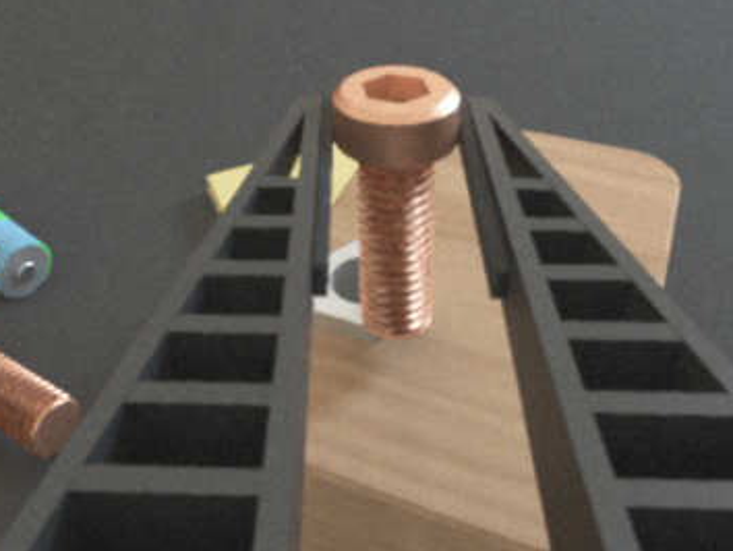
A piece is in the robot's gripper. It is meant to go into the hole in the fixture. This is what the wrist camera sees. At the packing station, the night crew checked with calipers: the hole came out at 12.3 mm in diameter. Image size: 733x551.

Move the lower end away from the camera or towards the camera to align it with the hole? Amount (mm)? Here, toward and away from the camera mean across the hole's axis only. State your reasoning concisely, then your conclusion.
Lower end at (395, 317), hole at (364, 279)
Gap along the axis ≈ 0.7 mm
Pushed straight in, it lands at (395, 320)
Its miss has a component of 41.6 px towards the camera
Scale that way ≈ 4.17 px/mm
Offset = 41.6 / 4.17 = 10.0 mm
=> away, 10.0 mm
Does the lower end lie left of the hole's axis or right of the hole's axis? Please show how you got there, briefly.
Lower end at (395, 317), hole at (364, 279)
Gap along the axis ≈ 0.7 mm
Pushed straight in, it lands at (395, 320)
Its miss has a component of 29.9 px right
Scale that way ≈ 5.82 px/mm
Offset = 29.9 / 5.82 = 5.1 mm
=> right
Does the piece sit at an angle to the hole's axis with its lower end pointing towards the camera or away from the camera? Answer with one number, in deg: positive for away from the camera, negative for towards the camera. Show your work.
Lower end at (395, 317)
30 mm back along its center line: (395, 161)
If it were straight, that would be at (391, 171)
The difference has a component of 11.1 px away from the camera
At about 3.88 px/mm, that's 11.1 / 3.88 = 2.9 mm
Its rear end leans asin(2.9 / 30) = 6° that way, so its lower end points towards the camera
=> -6
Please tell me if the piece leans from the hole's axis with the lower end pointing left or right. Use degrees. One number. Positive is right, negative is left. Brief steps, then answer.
Lower end at (395, 317)
30 mm back along its center line: (395, 161)
If it were straight, that would be at (391, 171)
The difference has a component of 4.4 px right
At about 6.63 px/mm, that's 4.4 / 6.63 = 0.7 mm
Its rear end leans asin(0.7 / 30) = 1° that way, so its lower end points left
=> -1
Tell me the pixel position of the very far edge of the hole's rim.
(363, 256)
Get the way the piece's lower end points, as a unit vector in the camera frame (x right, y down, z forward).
[0.04, 0.91, 0.41]
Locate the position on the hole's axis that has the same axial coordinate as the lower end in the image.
(364, 276)
